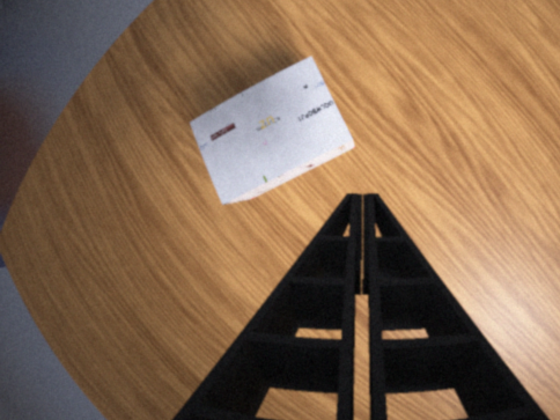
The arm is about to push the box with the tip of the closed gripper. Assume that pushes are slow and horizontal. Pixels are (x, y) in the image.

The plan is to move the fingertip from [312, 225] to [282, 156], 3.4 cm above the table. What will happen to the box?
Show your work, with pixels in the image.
In the image, it goes mostly up.
The center of mass is at [276, 135].
The push's line passes through the center of mass.
Pushing up, through the center of mass, slides it with almost no turn.
Answer: It slides along with almost no turn.
